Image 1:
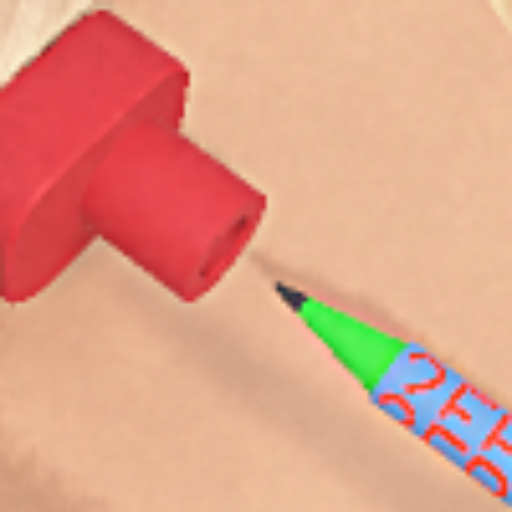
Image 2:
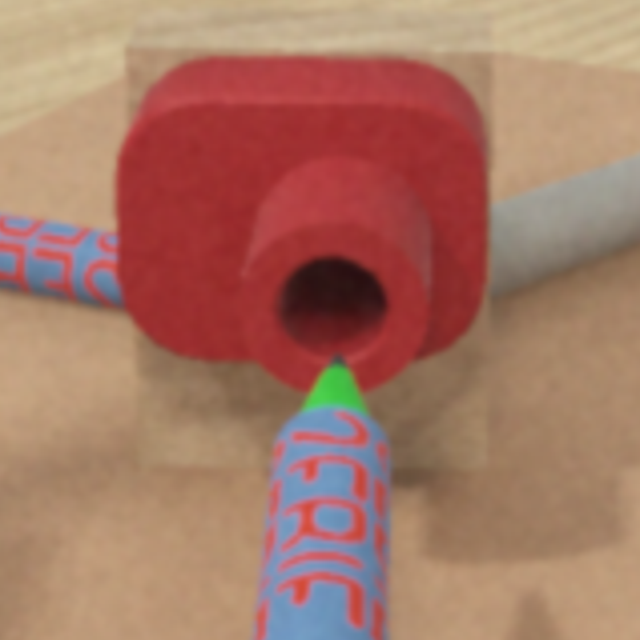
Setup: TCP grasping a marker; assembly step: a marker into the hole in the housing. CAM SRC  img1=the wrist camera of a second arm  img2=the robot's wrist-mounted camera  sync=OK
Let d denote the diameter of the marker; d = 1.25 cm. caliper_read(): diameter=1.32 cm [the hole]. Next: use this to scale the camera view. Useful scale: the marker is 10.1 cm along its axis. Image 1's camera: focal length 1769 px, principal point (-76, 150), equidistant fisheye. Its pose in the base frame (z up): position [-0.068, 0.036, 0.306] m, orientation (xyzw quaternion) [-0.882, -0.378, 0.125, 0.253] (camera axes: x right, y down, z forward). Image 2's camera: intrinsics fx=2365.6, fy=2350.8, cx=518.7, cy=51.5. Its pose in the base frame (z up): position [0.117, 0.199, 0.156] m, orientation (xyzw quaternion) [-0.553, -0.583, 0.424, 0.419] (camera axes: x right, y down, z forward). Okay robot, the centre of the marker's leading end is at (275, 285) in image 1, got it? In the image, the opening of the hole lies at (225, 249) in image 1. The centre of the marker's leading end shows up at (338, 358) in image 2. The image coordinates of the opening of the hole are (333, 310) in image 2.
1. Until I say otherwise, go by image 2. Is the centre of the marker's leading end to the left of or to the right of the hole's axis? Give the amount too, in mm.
1.4 mm right
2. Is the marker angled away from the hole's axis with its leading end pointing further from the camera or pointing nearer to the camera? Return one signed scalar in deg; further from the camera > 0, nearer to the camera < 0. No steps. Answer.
-1
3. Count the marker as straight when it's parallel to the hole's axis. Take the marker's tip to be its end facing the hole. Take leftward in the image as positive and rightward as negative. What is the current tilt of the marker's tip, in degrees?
2°
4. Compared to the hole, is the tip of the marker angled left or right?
Left.
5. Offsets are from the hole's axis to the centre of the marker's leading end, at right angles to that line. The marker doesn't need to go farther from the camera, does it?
No, it doesn't.
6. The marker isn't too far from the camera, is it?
Yes, it is.
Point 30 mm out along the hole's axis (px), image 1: (363, 354)
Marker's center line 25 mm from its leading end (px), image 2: (331, 459)
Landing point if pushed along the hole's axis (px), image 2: (342, 322)
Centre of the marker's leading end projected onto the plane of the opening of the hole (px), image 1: (228, 249)
